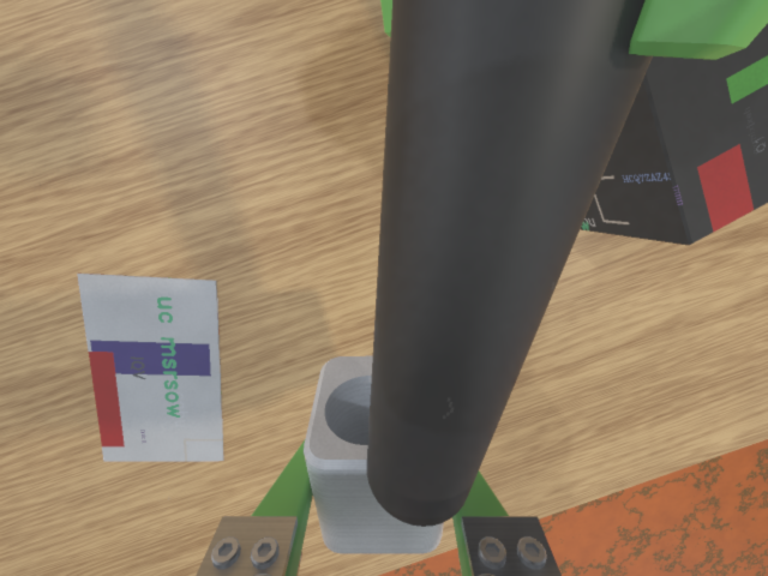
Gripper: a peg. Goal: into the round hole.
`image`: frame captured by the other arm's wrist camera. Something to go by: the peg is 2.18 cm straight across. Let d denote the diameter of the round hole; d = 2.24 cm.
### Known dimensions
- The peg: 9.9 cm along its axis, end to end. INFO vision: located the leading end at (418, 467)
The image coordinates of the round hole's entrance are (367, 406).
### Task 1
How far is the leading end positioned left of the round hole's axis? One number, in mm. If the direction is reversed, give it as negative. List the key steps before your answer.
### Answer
Leading end at (418, 467), round hole at (367, 406)
Gap along the axis ≈ 4.0 mm
Pushed straight in, it lands at (417, 478)
Its miss has a component of 49.2 px right
Scale that way ≈ 4.16 px/mm
Offset = 49.2 / 4.16 = 11.8 mm
Final answer: -11.8
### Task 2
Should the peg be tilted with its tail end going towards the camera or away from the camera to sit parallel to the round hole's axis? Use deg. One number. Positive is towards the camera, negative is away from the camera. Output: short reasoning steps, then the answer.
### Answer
Leading end at (418, 467)
50 mm back along its center line: (463, 264)
If it were straight, that would be at (431, 251)
The difference has a component of 12.2 px towards the camera
At about 3.56 px/mm, that's 12.2 / 3.56 = 3.4 mm
Its tail end leans asin(3.4 / 50) = 4° that way, so its leading end points away from the camera
Final answer: -4
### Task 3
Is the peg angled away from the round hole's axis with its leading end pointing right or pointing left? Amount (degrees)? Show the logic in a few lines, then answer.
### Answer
Leading end at (418, 467)
50 mm back along its center line: (463, 264)
If it were straight, that would be at (431, 251)
The difference has a component of 27.8 px right
At about 7.63 px/mm, that's 27.8 / 7.63 = 3.6 mm
Its tail end leans asin(3.6 / 50) = 4° that way, so its leading end points left
Final answer: left, 4°
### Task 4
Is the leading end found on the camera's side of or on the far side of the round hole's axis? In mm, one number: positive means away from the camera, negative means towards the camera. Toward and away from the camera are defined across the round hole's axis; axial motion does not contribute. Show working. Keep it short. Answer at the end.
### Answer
Leading end at (418, 467), round hole at (367, 406)
Gap along the axis ≈ 4.0 mm
Pushed straight in, it lands at (417, 478)
Its miss has a component of 71.2 px towards the camera
Scale that way ≈ 3.71 px/mm
Offset = 71.2 / 3.71 = 19.2 mm
Final answer: -19.2
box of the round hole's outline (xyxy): [324, 375, 409, 444]
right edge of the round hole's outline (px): (409, 406)
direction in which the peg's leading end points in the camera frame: [-0.06, 0.82, 0.58]
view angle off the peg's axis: 29°
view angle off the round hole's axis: 40°
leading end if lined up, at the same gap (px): (366, 396)
